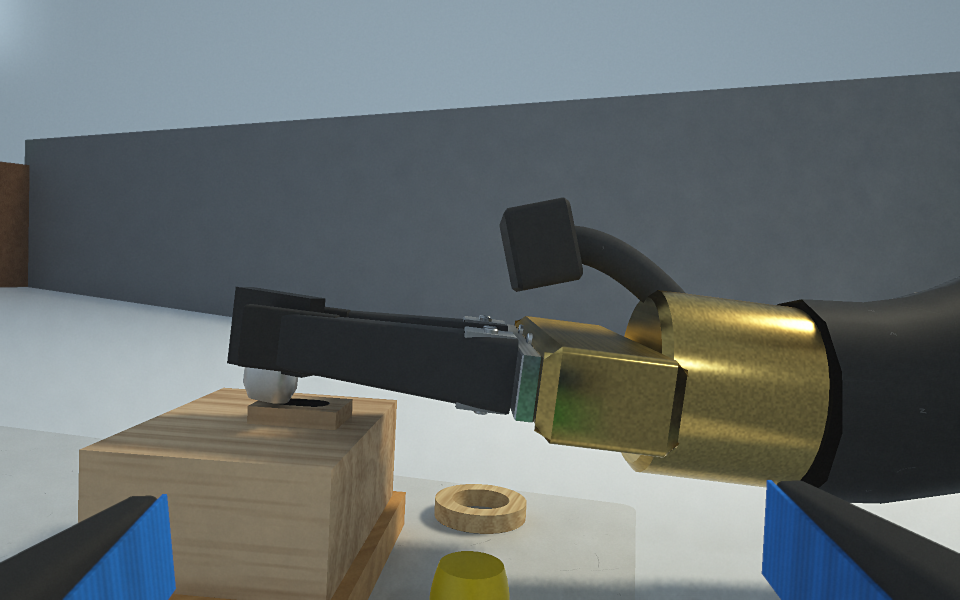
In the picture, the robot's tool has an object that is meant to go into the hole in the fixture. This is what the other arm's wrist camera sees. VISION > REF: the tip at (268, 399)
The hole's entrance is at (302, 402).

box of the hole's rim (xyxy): [274, 398, 329, 406]
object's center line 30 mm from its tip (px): (277, 317)
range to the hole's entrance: 28.0 cm
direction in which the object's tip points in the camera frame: [-0.13, 0.99, 0.05]
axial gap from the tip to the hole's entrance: 2.0 mm
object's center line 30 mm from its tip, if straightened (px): (271, 316)
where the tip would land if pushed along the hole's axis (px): (268, 404)
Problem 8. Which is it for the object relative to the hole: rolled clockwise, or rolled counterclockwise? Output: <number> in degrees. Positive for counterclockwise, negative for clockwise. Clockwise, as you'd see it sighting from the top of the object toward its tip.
-14
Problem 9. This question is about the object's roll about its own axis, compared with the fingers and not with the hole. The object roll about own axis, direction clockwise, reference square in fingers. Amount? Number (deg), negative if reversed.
20
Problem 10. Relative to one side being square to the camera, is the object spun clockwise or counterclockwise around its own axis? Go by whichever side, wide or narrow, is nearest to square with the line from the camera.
clockwise
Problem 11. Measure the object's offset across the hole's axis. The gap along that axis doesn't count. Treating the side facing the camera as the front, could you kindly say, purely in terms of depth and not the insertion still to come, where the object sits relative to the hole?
In front of it
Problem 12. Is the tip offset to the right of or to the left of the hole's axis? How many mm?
left, 12.1 mm
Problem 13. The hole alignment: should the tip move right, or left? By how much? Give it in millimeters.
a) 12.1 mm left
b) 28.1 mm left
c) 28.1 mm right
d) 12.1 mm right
d
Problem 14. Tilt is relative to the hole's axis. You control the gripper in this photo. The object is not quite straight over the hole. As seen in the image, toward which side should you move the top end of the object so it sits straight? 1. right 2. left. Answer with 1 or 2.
2
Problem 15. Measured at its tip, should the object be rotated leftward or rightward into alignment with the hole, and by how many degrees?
Rightward, 4°
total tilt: 4°
